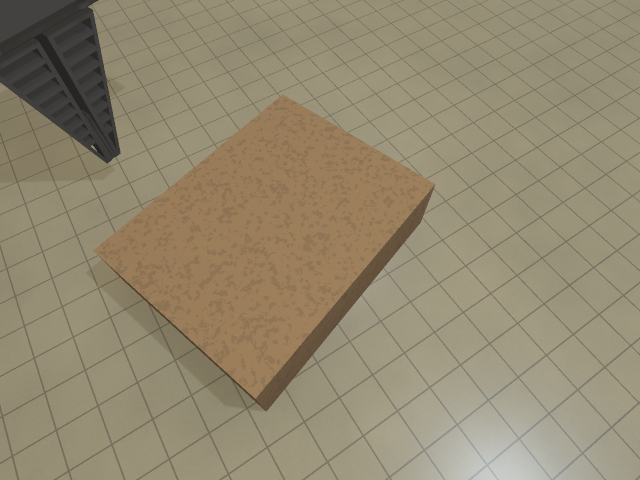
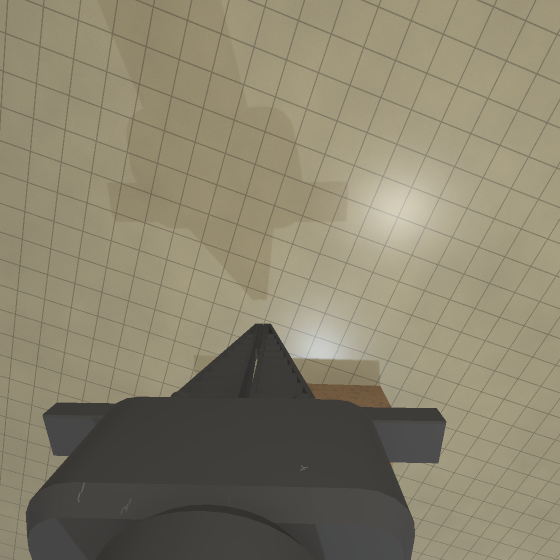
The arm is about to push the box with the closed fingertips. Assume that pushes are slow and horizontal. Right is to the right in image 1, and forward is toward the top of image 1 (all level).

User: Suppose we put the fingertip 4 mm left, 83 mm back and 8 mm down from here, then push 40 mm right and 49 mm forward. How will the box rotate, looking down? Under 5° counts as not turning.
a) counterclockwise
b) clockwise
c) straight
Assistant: b
